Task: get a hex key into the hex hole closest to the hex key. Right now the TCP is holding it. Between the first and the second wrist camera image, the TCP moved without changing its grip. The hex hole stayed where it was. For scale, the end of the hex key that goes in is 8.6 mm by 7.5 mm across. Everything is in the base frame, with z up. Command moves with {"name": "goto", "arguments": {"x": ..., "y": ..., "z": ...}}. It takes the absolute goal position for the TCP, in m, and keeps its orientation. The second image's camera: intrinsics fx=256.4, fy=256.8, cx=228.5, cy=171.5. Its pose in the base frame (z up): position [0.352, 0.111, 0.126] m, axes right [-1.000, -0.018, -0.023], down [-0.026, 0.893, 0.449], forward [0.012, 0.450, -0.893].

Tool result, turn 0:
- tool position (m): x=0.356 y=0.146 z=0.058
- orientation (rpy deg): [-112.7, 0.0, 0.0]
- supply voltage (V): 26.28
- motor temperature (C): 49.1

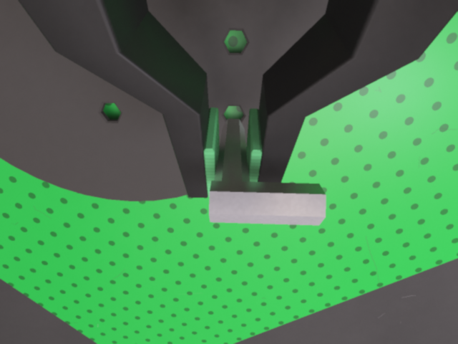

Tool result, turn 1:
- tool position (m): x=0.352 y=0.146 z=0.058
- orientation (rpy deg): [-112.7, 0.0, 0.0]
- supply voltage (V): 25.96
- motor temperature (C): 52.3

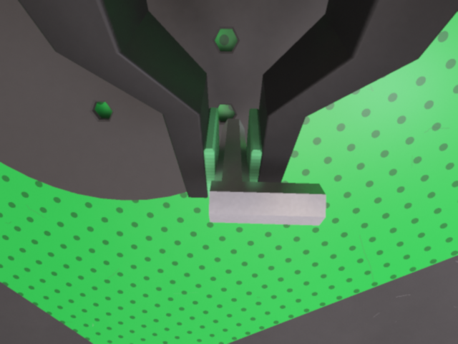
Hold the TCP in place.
{"name": "goto", "arguments": {"x": 0.352, "y": 0.146, "z": 0.058}}
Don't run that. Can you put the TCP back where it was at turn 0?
{"name": "goto", "arguments": {"x": 0.356, "y": 0.146, "z": 0.058}}
